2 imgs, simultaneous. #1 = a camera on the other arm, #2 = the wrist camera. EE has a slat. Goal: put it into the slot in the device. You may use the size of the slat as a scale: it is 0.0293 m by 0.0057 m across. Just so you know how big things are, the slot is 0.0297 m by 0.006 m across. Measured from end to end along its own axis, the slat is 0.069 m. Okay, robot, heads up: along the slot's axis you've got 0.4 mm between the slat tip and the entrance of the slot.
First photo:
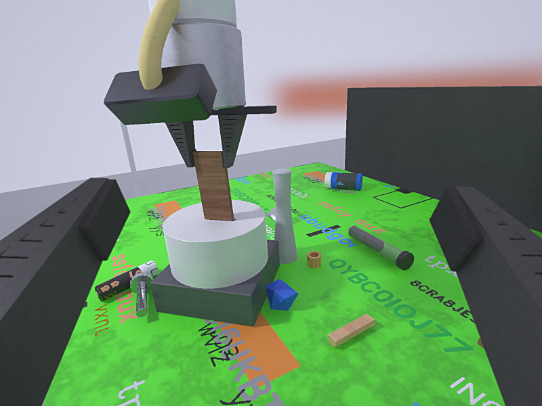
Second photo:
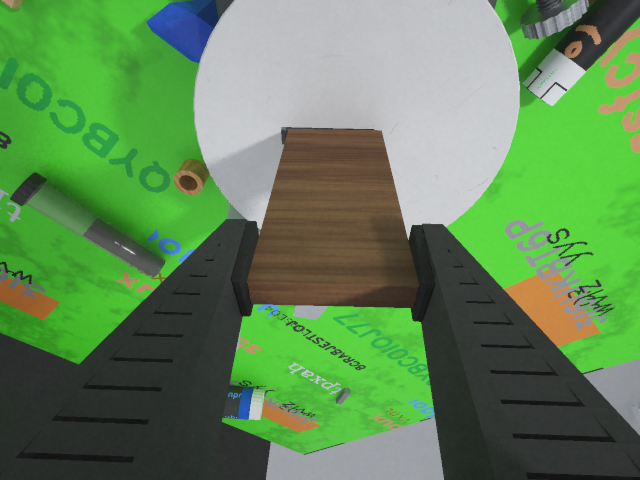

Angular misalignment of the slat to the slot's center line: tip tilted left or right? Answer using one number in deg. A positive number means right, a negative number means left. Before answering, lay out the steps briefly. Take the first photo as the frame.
Tip at (219, 218)
50 mm back along its center line: (211, 171)
If it were straight, that would be at (213, 170)
The difference has a component of 1.8 px left
At about 1.08 px/mm, that's 1.8 / 1.08 = 1.7 mm
Its rear end leans asin(1.7 / 50) = 2° that way, so its tip points right
So: 2
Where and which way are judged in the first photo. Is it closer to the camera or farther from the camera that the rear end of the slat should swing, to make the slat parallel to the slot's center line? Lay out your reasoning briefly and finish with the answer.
If it were straight, the slat would be seen about 67° from end-on
It's seen about 64° from end-on
Its rear end leans 67 - 64 = 3° closer to the camera, so its tip points farther from the camera
So: farther
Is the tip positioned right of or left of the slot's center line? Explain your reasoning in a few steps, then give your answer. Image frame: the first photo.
Tip at (219, 218), slot at (221, 219)
Gap along the axis ≈ 0.4 mm
Pushed straight in, it lands at (219, 219)
Its miss has a component of 2.1 px left
Scale that way ≈ 1.01 px/mm
Offset = 2.1 / 1.01 = 2.1 mm
So: left
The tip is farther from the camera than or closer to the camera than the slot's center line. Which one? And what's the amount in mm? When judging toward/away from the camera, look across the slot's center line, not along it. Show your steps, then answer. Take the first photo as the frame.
The first photo: tip at (219, 218), slot at (221, 219)
The second photo: tip at (334, 137), slot at (327, 137)
Let g be the gap along the axis, d the offset away from the first photo's camera, and s the offset to the right in the first photo
s ≈ -2.1 mm
In the first photo it looks 0.8 mm out along the axis: 0.92 g + 0.4 d = 0.8
In the second photo it looks 0.1 mm out along the axis: 0.44 g + 0.79 d + 0.43 s = 0.1
Solving: g = 0.4 mm, d = 1.0 mm
So: 1.0 mm farther
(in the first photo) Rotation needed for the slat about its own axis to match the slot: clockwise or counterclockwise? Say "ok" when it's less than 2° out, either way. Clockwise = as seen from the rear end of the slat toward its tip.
ok
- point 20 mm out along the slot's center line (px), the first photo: (219, 200)
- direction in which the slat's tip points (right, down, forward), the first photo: [0.07, 0.91, 0.42]
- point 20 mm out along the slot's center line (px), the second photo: (325, 169)
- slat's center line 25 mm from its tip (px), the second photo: (334, 175)
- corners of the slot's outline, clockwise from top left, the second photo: (280, 126), (374, 129), (372, 146), (282, 144)
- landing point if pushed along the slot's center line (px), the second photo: (334, 137)
